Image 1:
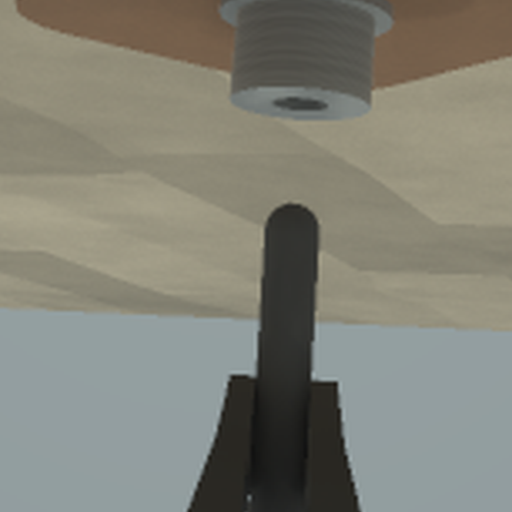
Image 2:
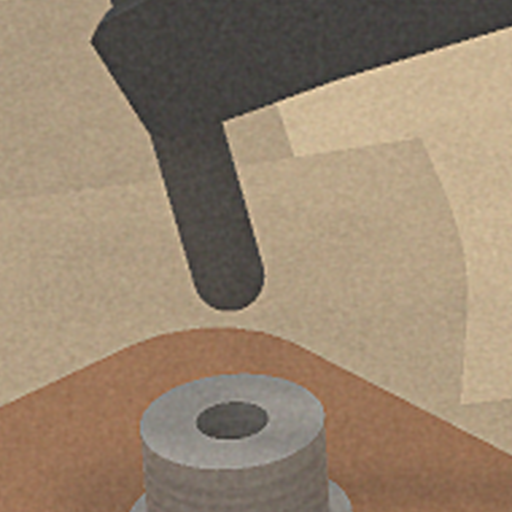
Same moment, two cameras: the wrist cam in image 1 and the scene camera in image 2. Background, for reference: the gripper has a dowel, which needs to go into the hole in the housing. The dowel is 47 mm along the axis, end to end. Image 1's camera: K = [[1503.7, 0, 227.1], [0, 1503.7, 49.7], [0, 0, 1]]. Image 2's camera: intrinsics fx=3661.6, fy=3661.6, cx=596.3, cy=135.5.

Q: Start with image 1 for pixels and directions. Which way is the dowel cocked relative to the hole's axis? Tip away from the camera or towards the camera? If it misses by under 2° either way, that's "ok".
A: towards
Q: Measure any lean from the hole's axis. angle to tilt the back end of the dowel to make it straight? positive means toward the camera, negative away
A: +11°
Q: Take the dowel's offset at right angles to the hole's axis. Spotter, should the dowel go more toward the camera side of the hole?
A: No
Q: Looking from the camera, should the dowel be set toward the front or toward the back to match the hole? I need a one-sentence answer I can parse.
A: It should be set toward the back.
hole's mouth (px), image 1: [300, 104]
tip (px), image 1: [293, 203]
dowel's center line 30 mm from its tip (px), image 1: [278, 474]
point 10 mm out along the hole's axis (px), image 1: [294, 189]
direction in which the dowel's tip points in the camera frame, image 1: [0.06, -1.00, 0.07]
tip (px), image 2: [237, 306]
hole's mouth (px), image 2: [232, 420]
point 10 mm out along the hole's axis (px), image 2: [225, 322]
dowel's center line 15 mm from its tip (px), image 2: [193, 154]
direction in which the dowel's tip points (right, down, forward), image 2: [0.21, 0.88, 0.42]
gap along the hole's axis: 11.8 mm
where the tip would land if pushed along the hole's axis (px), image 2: [245, 422]
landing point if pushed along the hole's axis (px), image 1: [300, 102]
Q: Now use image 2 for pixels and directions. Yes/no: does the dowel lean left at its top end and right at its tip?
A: yes
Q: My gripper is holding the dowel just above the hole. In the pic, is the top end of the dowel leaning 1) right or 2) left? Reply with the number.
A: 2
